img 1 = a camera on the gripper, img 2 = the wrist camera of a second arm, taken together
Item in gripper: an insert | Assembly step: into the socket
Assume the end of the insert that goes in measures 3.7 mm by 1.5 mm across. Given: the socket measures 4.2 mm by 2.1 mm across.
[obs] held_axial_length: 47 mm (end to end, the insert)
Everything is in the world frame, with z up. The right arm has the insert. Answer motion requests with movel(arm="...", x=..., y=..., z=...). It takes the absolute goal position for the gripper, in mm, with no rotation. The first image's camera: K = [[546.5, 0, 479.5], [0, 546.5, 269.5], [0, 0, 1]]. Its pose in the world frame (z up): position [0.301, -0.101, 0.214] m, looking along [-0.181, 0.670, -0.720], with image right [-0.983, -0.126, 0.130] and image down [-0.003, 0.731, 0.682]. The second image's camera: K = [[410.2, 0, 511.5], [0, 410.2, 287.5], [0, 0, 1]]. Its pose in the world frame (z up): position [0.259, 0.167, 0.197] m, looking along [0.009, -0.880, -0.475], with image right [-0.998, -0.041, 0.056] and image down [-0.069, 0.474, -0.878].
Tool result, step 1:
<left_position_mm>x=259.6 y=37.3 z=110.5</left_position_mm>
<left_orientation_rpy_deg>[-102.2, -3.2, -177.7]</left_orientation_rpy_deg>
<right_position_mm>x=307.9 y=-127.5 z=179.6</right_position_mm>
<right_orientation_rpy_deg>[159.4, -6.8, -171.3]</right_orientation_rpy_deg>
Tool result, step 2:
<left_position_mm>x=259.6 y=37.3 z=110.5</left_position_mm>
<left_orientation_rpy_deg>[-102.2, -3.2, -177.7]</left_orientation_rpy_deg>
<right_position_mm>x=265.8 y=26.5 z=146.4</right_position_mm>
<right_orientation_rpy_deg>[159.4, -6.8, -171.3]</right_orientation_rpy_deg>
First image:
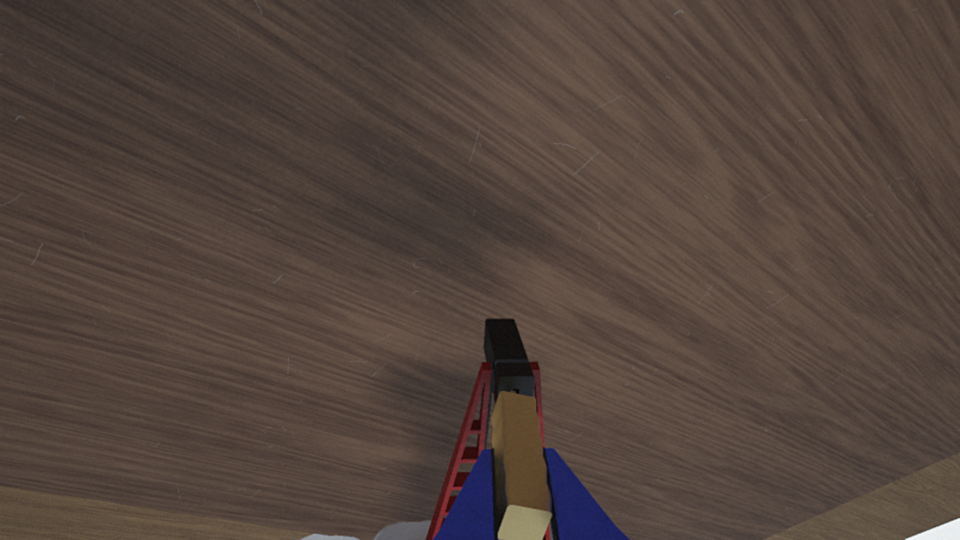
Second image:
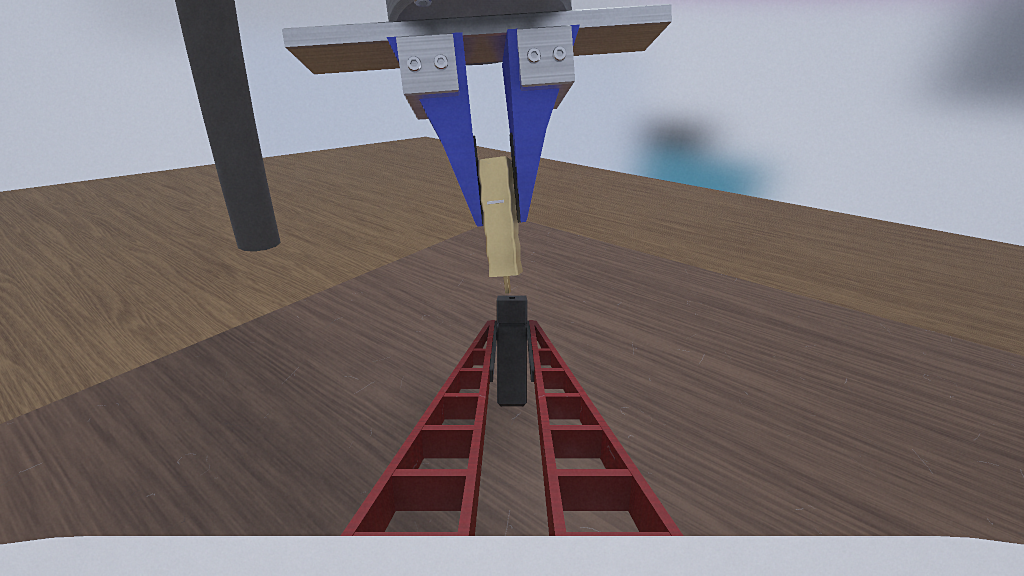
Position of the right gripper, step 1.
x=307.9 y=-127.5 z=179.6
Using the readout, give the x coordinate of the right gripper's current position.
265.8 mm
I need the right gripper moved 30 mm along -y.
movel(arm="right", x=265.8, y=-3.5, z=146.4)
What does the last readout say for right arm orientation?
[159.4, -6.8, -171.3]
